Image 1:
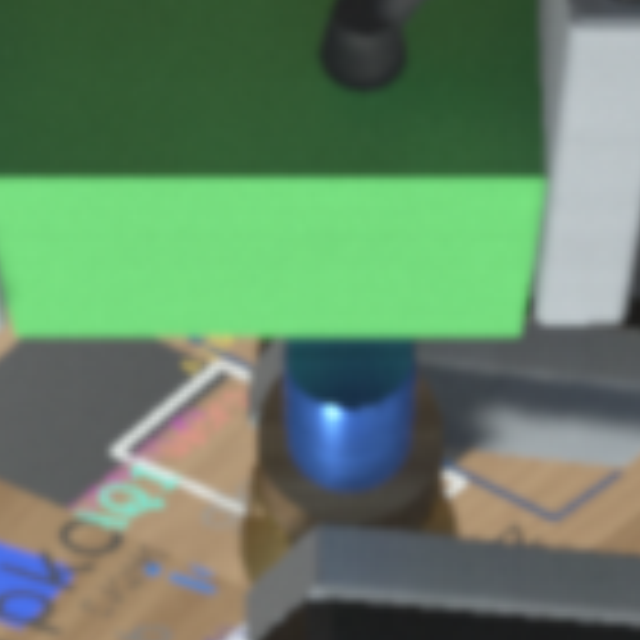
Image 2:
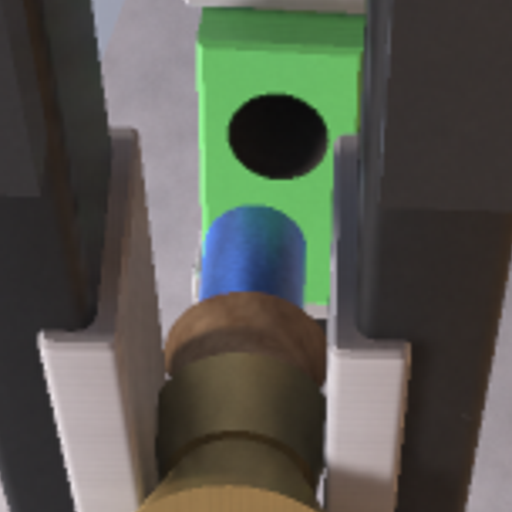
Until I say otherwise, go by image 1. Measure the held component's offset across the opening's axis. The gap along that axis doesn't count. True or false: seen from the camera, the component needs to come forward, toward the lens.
False
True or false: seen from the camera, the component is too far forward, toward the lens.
True
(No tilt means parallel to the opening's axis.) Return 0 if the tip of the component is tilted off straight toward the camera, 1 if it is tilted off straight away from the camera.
0
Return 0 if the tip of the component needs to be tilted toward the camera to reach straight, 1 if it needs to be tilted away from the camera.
1
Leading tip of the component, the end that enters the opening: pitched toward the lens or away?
Toward the lens
